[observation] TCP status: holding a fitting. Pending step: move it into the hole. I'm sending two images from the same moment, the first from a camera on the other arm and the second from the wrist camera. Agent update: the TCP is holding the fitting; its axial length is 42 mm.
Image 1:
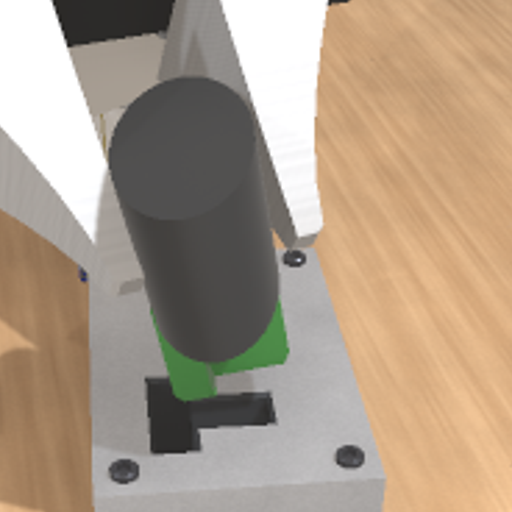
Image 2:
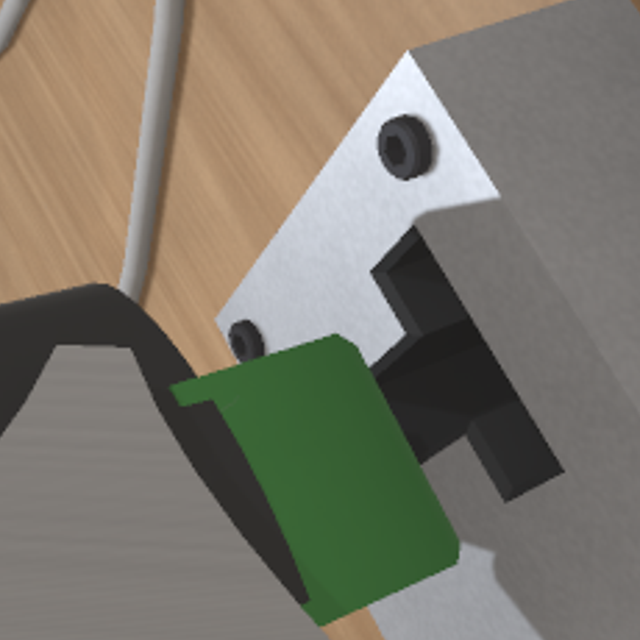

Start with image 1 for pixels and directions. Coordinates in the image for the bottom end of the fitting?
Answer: (233, 361)
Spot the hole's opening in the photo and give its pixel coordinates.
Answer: (211, 411)
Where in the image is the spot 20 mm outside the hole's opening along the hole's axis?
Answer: (209, 317)
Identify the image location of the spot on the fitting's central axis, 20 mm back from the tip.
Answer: (210, 265)
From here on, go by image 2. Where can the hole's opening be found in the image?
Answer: (420, 395)
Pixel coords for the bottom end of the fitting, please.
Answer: (345, 477)
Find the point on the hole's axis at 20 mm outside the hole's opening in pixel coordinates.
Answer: (230, 473)
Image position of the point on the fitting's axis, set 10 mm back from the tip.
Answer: (260, 510)
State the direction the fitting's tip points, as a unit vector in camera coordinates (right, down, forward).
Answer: [0.86, -0.25, 0.44]
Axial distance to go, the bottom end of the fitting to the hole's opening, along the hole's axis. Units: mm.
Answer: 8.2 mm
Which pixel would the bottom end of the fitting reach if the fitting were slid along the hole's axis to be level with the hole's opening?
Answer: (418, 445)
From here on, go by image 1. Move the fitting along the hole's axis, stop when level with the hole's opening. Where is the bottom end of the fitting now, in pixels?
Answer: (233, 398)
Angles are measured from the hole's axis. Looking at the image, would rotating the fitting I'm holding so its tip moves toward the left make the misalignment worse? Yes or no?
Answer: No
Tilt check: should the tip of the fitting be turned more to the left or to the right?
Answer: left
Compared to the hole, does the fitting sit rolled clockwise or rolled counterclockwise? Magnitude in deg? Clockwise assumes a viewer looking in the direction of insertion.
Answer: 3 deg clockwise
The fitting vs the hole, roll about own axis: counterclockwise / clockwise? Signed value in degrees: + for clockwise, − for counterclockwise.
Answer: +3
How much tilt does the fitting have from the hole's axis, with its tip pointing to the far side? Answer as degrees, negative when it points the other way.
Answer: +1
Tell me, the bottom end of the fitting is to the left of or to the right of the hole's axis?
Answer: Right
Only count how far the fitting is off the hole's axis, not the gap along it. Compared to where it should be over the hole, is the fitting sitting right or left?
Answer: right
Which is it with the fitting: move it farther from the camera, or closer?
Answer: Move it closer to the camera, 3.9 mm.
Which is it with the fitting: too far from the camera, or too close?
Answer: Too far from the camera, 3.9 mm.
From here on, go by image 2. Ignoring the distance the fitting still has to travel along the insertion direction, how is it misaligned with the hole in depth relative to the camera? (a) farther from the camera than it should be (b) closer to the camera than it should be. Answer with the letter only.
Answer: a
